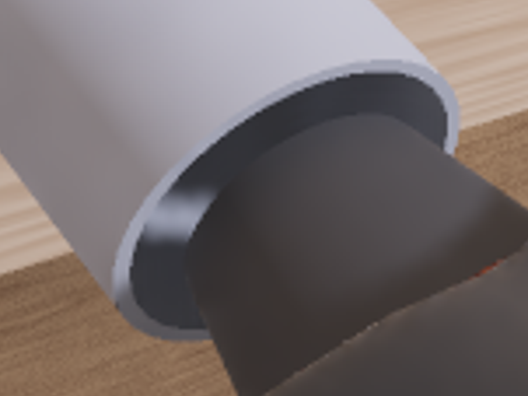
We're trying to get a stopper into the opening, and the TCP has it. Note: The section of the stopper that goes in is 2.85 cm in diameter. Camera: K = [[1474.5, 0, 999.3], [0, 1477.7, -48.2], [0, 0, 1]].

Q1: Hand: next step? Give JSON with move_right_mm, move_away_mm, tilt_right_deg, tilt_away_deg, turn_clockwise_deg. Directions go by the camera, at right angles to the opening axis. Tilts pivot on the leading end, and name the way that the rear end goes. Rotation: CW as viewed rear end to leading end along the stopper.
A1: {"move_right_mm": 0.0, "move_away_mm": 0.1, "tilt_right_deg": 0, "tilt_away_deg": 0, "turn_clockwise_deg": 0}
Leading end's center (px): (307, 210)
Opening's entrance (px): (301, 202)
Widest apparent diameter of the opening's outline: 366 px
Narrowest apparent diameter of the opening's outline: 182 px
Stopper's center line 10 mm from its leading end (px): (372, 285)
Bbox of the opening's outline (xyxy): [129, 72, 447, 329]
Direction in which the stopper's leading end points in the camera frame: [-0.72, -0.58, 0.37]
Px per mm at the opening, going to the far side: 6.2
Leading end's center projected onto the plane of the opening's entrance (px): (300, 202)
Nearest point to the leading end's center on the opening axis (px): (308, 210)
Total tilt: 0°
